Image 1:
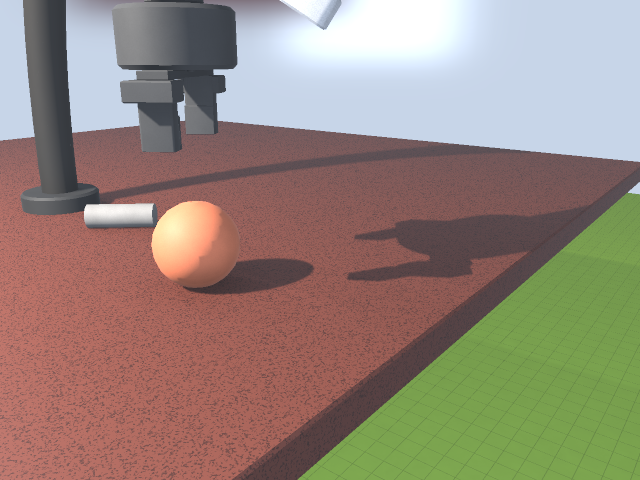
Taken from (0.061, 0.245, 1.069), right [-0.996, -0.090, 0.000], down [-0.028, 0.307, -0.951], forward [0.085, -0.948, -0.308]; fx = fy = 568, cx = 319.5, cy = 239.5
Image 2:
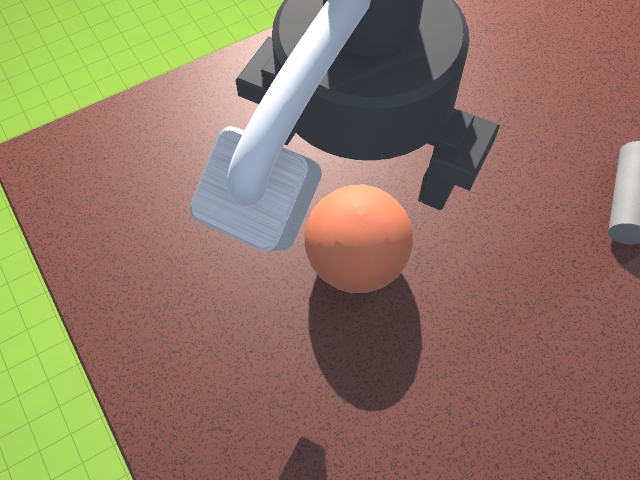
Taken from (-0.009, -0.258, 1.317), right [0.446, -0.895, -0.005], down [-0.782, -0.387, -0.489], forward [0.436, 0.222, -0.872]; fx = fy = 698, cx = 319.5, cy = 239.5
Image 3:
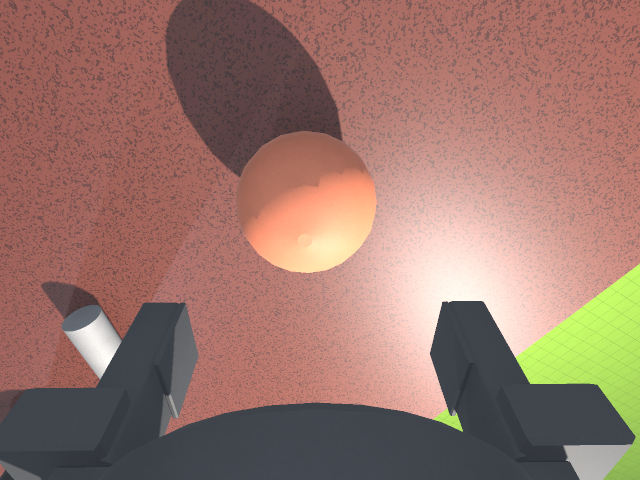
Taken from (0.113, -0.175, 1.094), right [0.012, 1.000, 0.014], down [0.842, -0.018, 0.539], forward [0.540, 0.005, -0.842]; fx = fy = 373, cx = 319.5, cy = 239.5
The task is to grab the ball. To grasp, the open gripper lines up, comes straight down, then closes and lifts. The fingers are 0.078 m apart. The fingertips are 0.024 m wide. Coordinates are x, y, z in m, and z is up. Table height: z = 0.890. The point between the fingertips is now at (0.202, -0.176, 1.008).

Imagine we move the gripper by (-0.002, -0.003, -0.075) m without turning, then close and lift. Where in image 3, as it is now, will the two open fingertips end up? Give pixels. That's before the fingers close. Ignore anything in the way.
(226, 212) and (387, 212)

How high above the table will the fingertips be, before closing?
0.043 m

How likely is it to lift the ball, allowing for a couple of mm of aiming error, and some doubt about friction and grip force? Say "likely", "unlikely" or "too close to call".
likely
